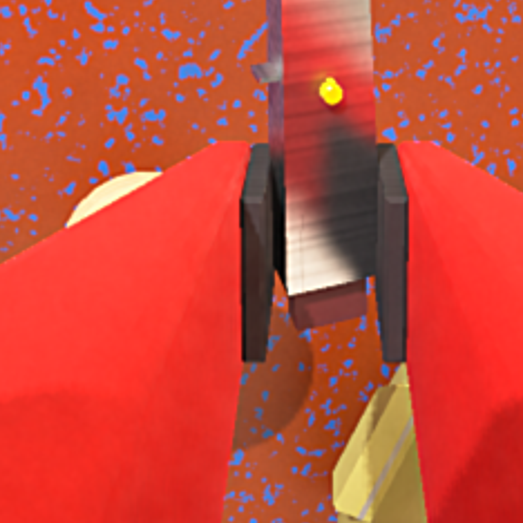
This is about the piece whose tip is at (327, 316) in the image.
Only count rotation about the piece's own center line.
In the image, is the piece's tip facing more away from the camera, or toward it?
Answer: Away
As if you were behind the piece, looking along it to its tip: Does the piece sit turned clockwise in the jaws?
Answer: No
